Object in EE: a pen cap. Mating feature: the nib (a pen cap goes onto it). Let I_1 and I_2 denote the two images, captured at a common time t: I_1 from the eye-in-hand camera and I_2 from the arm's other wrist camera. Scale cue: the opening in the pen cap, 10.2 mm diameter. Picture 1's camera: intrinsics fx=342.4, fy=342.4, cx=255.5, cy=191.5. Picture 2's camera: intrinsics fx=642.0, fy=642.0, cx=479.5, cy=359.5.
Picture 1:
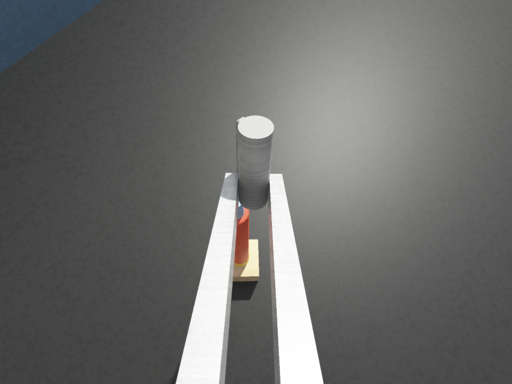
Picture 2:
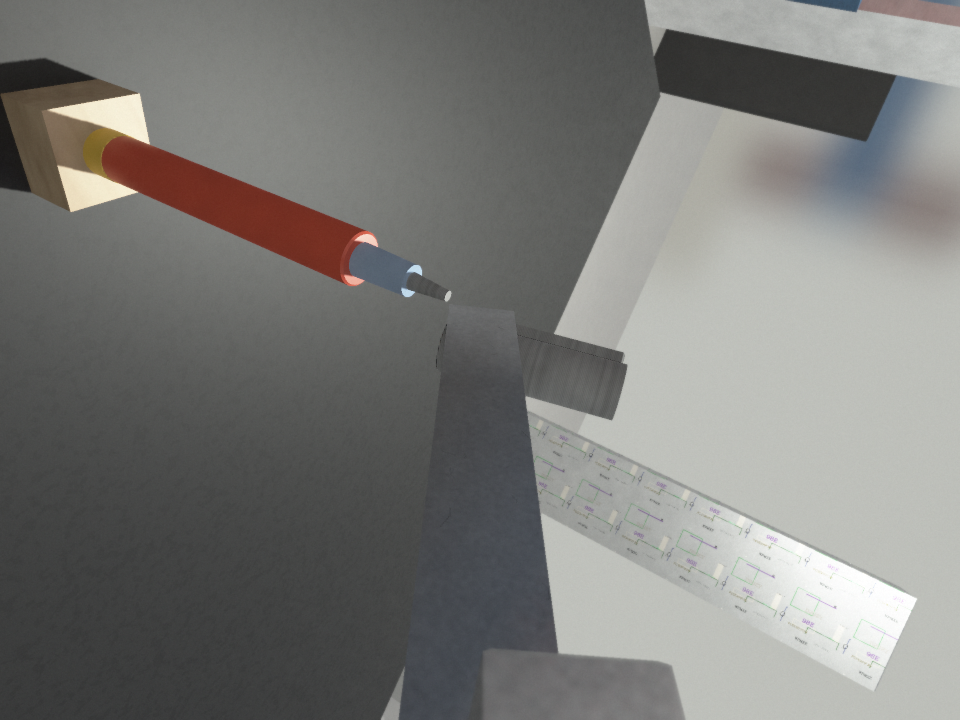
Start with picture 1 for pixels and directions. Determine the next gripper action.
Swing the pen cap's rear end 15° towards the camera, pivoting on its leading end. Move the pen cap 0.0092 m left and 0.0063 m away from the camera. Then guide it straight on.
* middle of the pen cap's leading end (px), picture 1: (253, 198)
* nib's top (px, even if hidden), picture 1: (233, 191)
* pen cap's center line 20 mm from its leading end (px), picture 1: (254, 169)
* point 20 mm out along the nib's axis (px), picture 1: (232, 172)
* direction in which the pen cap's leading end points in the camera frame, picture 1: [-0.03, 0.64, 0.76]
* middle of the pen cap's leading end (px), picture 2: (445, 344)
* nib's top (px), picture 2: (448, 296)
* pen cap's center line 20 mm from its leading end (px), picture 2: (523, 366)
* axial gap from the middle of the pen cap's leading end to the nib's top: 0.0042 m
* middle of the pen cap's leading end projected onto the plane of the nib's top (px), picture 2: (431, 338)
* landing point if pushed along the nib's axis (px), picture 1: (253, 202)
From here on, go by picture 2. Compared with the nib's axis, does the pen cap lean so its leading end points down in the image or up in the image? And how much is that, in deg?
8° down
